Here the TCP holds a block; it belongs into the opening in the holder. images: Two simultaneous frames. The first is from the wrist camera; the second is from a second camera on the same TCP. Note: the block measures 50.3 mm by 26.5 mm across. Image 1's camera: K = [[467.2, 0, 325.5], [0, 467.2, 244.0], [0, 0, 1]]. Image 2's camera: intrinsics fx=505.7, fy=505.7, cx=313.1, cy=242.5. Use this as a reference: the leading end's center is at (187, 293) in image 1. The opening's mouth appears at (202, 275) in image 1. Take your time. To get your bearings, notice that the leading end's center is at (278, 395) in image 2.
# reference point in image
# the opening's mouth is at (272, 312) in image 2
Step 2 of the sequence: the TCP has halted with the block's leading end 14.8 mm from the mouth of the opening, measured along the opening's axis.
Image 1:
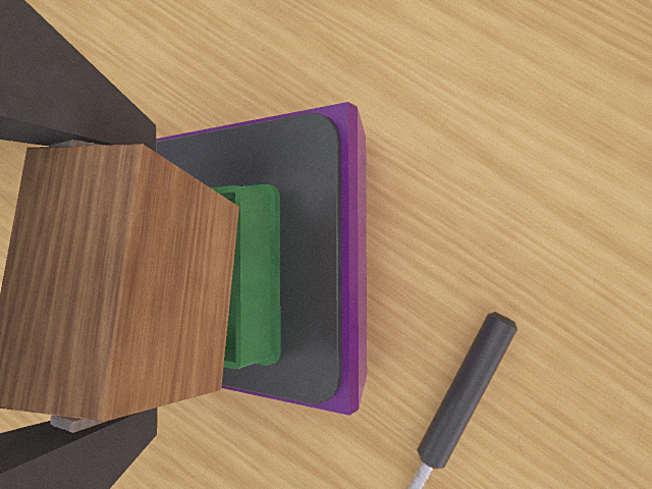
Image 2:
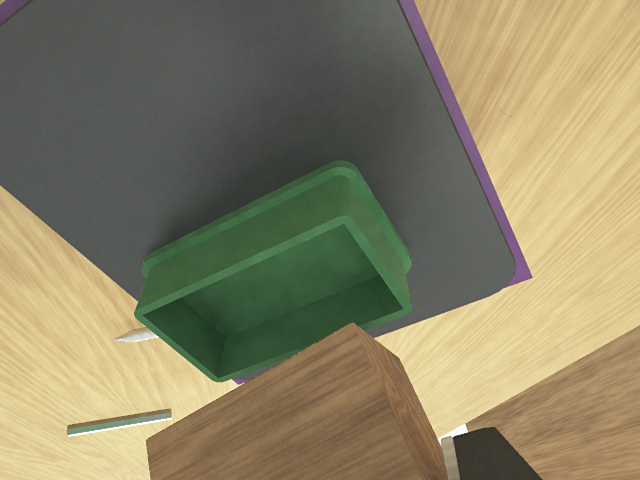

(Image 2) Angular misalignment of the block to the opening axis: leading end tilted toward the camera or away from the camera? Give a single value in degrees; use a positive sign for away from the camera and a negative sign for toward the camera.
-10
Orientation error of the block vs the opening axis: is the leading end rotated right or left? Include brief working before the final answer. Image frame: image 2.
Leading end at (278, 395)
10 mm back along its center line: (291, 440)
If it were straight, that would be at (275, 438)
The difference has a component of 16.4 px right
At about 4.93 px/mm, that's 16.4 / 4.93 = 3.3 mm
Its rear end leans asin(3.3 / 10) = 19° that way, so its leading end points left
Final answer: left
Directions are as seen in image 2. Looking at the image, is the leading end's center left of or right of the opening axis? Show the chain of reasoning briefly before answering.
Leading end at (278, 395), opening at (272, 312)
Gap along the axis ≈ 14.8 mm
Pushed straight in, it lands at (281, 341)
Its miss has a component of 11.2 px right
Scale that way ≈ 4.31 px/mm
Offset = 11.2 / 4.31 = 2.6 mm
Final answer: right
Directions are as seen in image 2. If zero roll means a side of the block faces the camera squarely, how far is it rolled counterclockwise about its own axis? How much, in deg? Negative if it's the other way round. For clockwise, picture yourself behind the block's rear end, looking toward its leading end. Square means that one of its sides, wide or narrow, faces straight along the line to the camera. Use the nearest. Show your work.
Across its leading end, its midline runs from (188, 444) to (375, 341)
Square to the camera, that would run from (164, 434) to (383, 359)
So it's rolled about 25° counterclockwise
Final answer: 25
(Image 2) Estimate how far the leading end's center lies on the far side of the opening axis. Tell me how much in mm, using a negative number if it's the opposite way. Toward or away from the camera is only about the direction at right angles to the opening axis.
10.0
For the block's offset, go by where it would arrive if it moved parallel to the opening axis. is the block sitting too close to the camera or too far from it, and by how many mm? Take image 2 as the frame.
too far from the camera, 10.0 mm
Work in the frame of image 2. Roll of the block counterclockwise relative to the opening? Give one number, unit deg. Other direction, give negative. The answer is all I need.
0
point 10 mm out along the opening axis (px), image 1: (177, 277)
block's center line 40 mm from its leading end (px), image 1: (87, 276)
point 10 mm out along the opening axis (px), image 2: (269, 347)
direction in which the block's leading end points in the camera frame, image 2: [-0.32, -0.74, 0.59]
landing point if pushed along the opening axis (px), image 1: (224, 289)
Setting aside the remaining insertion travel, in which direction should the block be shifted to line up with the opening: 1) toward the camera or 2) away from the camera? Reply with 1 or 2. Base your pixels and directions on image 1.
2
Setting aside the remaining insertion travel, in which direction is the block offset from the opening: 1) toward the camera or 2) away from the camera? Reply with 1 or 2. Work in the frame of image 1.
1
